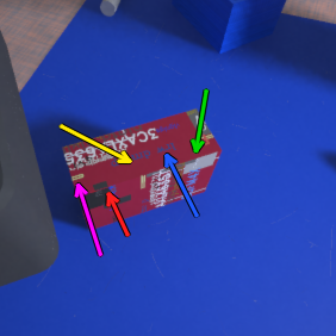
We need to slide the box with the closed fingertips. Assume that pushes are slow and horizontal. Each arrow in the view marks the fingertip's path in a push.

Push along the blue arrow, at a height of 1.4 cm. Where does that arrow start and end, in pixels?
From [196, 215] to [166, 155]

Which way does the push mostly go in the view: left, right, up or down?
up

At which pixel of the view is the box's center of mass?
[141, 171]

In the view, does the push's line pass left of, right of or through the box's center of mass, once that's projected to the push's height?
Right of it

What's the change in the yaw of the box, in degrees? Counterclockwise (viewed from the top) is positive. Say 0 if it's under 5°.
46
